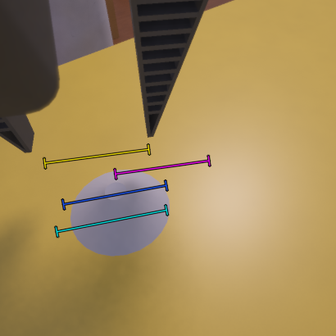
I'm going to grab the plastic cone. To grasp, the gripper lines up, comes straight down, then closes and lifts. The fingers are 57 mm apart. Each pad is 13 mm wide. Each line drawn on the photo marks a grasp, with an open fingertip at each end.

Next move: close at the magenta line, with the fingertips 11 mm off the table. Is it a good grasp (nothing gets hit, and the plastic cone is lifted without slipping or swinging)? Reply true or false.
false
